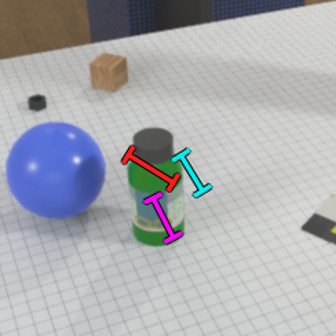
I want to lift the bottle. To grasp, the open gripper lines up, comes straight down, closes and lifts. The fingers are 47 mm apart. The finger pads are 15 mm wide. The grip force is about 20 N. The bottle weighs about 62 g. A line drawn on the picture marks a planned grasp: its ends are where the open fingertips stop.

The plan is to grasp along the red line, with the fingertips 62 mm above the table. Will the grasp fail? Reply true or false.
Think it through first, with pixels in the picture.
Open fingertips: [128, 154] and [173, 182]
Way in: clear.
The fingers overlap it by 22 mm from their tips.
Width at the pads: 35 mm
Once gripped, the pads press on it about 30° from head-on.
Weight: about 62 g
Center of mass: [156, 190], 6 mm horizontally from the middle of where it's gripped
The pads can hold that.
Answer: false
